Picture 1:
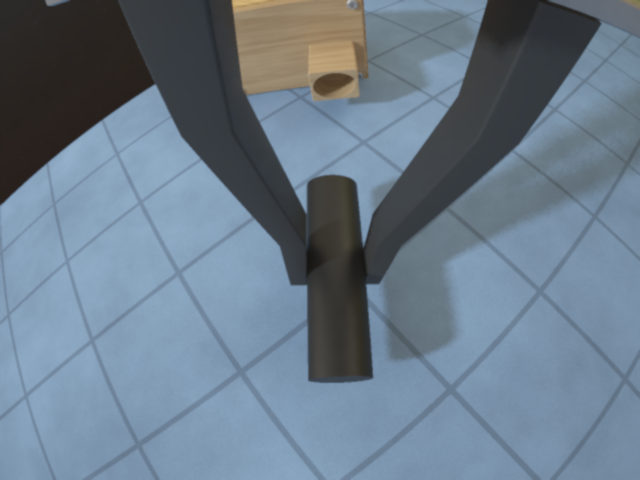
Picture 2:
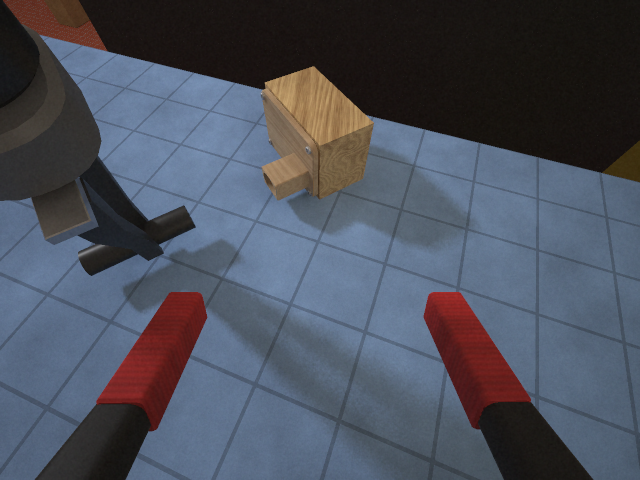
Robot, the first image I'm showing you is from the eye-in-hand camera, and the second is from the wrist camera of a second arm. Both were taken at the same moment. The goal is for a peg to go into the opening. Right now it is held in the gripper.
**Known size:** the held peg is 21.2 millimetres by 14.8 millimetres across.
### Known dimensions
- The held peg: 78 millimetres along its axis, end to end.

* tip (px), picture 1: [331, 186]
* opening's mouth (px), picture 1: [334, 85]
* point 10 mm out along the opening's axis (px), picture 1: [335, 96]
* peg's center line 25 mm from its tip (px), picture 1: [334, 237]
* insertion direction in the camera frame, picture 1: [-0.01, -0.86, 0.50]
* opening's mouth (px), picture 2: [269, 184]
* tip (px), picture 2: [189, 216]
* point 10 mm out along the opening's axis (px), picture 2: [258, 188]
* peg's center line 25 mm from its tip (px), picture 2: [158, 230]
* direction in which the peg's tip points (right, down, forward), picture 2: [0.84, -0.46, 0.28]
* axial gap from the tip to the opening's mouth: 0.0692 m
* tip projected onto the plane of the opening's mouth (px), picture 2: [267, 182]
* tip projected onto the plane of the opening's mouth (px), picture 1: [328, 87]

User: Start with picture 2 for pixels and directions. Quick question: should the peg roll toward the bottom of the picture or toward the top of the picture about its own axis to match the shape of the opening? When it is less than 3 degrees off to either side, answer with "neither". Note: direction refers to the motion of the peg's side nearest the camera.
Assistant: up

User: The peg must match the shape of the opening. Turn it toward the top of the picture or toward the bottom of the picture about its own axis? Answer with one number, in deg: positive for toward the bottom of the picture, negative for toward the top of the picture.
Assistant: -9.1

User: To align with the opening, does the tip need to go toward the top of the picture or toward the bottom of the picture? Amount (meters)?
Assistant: 0.0021 m down

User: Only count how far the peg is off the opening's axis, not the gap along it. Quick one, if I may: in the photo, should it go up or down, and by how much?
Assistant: Down, 2.1 mm

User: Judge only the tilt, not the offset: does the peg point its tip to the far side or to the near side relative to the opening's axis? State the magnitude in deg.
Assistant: 0.6 degrees to the far side

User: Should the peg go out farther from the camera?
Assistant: No
